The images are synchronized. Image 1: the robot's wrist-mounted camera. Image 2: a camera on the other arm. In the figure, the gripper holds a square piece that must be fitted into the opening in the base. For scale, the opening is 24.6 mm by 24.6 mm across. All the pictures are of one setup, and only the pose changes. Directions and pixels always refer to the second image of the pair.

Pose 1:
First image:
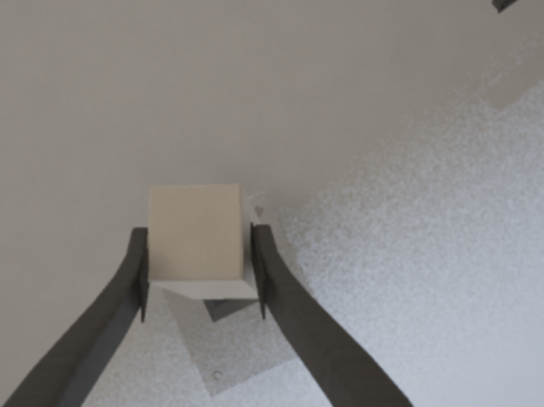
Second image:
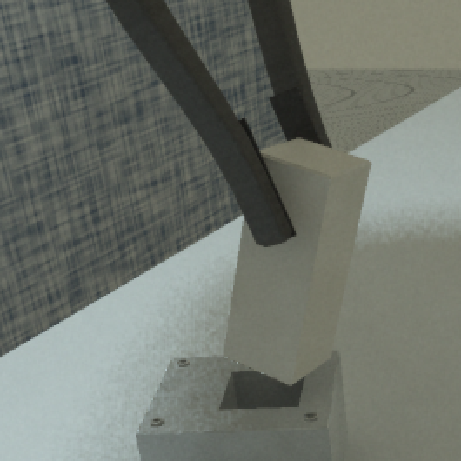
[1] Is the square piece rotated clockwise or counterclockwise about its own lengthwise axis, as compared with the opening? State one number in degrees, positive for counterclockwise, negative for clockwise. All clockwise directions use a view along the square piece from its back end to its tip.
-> -24
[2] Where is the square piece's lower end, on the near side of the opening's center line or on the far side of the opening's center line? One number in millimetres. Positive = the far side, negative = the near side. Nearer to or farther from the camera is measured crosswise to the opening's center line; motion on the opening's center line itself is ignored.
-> -3.5
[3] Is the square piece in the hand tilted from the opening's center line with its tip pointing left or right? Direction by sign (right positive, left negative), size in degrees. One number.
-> -15
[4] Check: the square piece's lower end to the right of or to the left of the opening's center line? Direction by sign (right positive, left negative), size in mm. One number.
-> 5.3
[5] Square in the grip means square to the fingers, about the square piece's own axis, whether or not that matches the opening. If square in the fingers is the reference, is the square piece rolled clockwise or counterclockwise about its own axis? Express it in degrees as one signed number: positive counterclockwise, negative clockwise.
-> -2
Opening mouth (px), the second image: x=263, y=388

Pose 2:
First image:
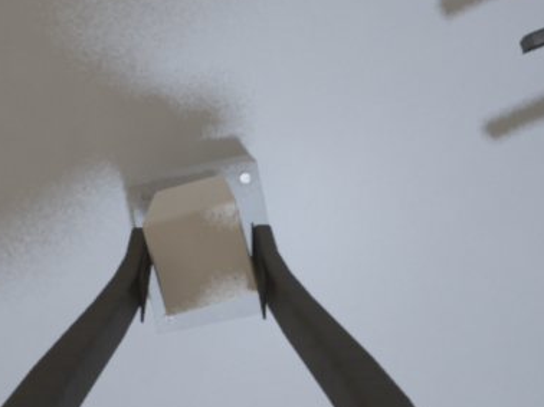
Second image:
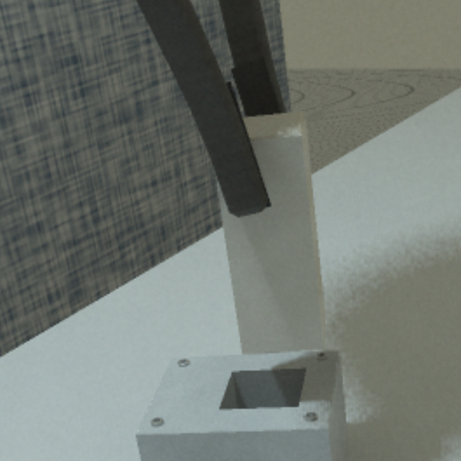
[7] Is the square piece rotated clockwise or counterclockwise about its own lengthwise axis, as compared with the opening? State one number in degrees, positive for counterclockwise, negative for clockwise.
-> 4
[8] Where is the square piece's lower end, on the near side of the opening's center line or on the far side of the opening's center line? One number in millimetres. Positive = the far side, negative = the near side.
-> -1.8
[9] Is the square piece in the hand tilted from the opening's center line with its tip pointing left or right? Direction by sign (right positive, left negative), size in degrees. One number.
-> 0
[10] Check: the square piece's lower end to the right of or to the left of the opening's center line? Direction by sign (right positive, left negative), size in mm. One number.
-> 8.7
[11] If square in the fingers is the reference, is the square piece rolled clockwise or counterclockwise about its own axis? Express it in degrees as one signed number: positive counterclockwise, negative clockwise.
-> 14
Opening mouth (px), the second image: x=263, y=388

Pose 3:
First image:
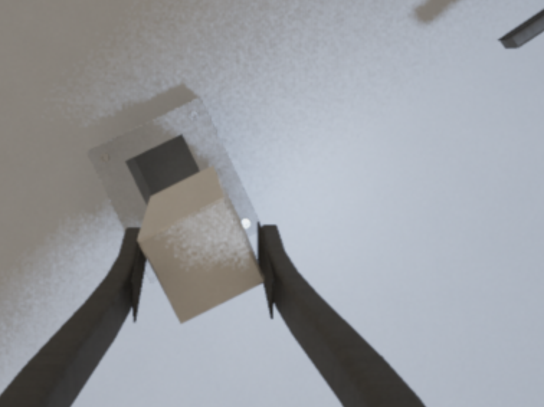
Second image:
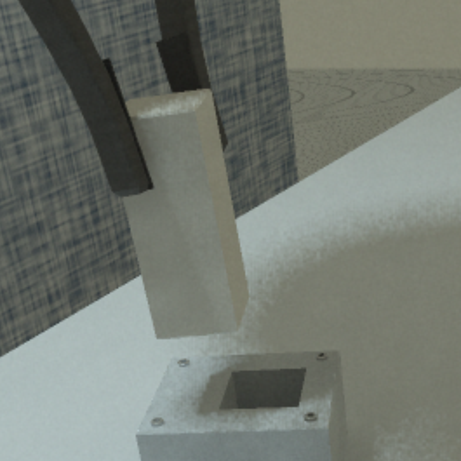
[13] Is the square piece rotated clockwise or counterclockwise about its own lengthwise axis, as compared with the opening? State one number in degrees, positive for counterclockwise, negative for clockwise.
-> 1
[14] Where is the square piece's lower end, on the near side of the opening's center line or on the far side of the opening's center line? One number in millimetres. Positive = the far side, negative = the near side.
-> -3.3
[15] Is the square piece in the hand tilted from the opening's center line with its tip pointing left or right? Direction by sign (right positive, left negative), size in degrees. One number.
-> 2
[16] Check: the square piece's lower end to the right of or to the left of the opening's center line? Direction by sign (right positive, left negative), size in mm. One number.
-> -14.6
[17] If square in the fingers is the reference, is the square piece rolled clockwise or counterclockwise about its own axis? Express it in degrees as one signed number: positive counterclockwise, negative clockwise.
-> 25
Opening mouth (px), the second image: x=263, y=388

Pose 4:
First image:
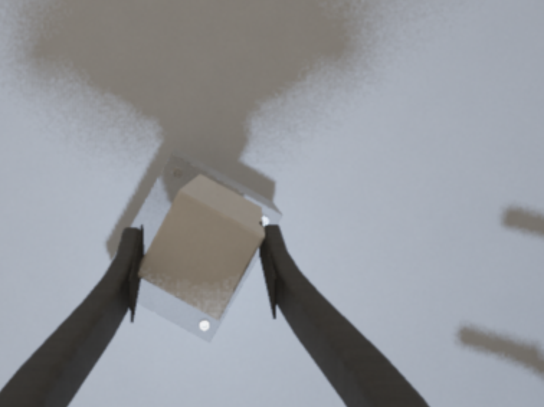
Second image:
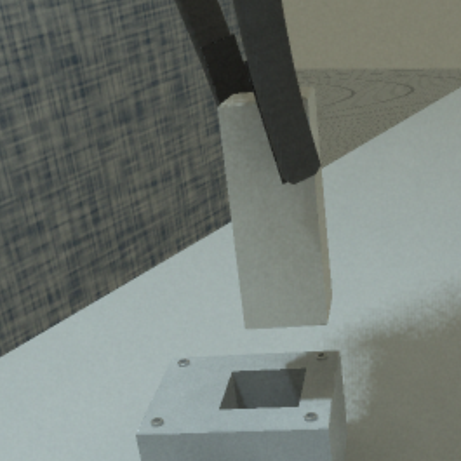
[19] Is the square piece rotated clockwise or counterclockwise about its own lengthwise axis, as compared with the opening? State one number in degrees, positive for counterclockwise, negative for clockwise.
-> 1
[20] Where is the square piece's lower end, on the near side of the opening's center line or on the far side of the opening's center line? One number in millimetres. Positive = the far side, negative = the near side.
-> -2.2
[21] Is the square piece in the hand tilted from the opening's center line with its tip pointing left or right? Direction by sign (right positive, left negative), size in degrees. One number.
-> -1
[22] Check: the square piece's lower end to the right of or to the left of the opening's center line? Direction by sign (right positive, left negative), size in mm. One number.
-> 10.9
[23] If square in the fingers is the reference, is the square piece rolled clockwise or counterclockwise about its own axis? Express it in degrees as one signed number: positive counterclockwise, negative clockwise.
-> -29
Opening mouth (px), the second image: x=263, y=388

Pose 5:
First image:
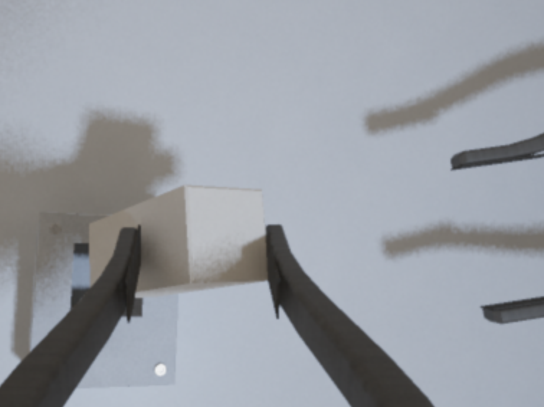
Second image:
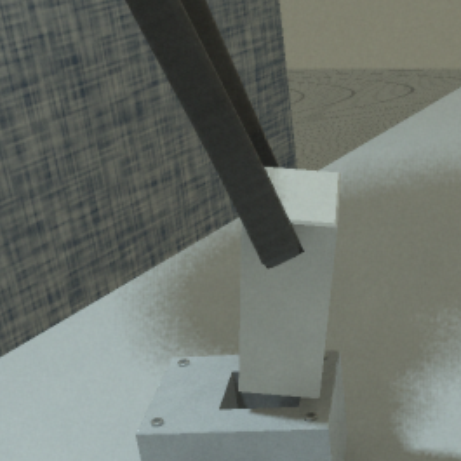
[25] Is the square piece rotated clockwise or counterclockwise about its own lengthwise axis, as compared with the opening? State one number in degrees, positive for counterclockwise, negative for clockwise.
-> 2
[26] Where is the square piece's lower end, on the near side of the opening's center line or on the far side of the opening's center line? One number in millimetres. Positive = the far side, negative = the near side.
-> -4.6
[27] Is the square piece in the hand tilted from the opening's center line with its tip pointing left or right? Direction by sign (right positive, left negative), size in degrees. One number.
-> -7
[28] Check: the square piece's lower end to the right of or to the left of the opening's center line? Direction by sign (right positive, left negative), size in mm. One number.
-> 6.4
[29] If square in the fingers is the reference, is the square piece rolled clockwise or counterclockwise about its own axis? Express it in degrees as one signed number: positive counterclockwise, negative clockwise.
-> 3
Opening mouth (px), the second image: x=263, y=388
